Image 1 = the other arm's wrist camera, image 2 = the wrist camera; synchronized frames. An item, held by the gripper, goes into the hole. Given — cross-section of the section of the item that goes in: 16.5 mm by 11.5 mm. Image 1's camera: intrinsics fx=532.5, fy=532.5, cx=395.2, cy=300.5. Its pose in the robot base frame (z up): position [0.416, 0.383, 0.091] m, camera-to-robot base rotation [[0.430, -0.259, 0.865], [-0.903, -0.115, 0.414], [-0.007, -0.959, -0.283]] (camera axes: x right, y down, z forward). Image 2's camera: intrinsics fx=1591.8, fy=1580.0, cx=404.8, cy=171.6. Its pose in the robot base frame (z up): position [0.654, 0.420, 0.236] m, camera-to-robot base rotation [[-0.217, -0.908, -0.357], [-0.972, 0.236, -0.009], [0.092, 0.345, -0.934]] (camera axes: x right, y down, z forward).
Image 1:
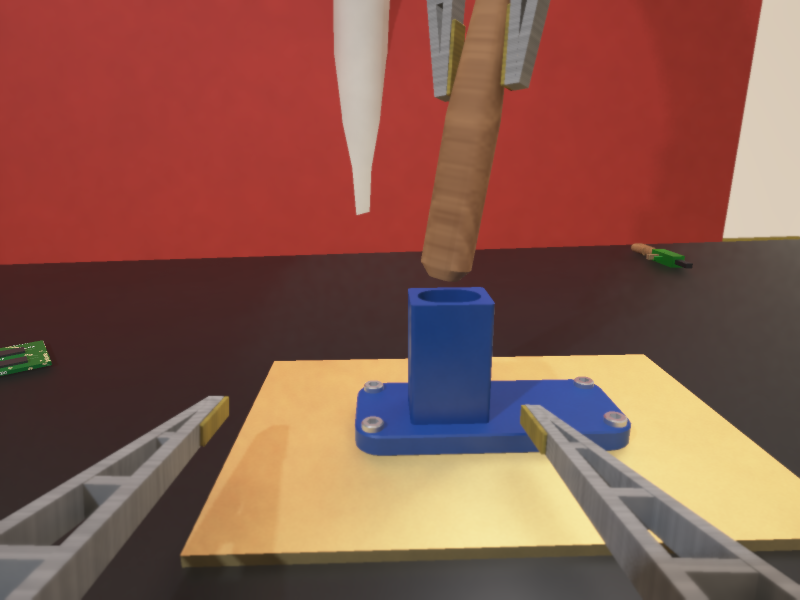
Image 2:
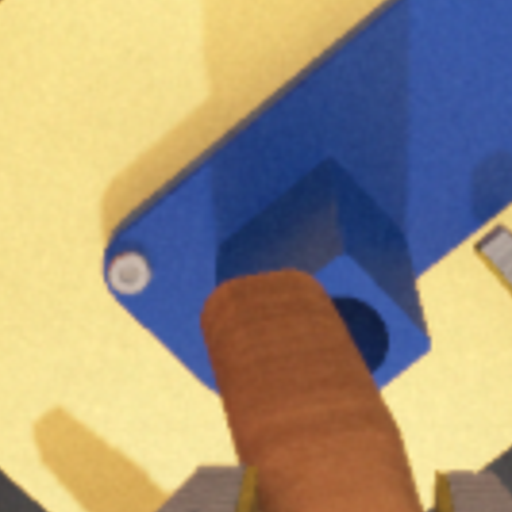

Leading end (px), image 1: [443, 277]
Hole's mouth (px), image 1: [449, 295]
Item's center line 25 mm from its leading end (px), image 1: [458, 198]
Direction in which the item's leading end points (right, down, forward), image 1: [-0.15, 0.95, 0.27]
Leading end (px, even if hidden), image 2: [262, 306]
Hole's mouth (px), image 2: [322, 354]
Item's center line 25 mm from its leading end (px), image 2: [290, 376]
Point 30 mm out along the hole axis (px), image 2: [333, 472]
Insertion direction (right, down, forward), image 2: [-0.09, -0.34, 0.93]
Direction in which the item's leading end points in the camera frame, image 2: [-0.21, -0.24, 0.95]
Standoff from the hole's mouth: 2.7 mm
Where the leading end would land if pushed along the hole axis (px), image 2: [261, 297]
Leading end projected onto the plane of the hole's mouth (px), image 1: [443, 285]

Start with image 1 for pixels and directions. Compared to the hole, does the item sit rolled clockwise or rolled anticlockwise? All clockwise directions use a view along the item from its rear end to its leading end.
Clockwise

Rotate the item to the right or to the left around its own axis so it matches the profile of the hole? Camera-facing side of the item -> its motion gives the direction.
Right

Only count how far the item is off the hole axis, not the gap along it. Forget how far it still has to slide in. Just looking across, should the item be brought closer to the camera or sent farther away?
closer

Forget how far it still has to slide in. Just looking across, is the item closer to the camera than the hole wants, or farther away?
farther away

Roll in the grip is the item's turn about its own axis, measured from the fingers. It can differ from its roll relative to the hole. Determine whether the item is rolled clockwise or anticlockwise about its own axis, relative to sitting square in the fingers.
Anticlockwise

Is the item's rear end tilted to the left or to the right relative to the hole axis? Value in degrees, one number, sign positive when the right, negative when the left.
9

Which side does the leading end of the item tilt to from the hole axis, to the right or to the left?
Left

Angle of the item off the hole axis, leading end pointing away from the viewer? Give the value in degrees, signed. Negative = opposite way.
-1

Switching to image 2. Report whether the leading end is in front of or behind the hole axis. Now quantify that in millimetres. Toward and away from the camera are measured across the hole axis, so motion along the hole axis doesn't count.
In front, 8.8 mm

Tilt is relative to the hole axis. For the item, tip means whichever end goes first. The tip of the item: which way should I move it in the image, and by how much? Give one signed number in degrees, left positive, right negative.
-7°
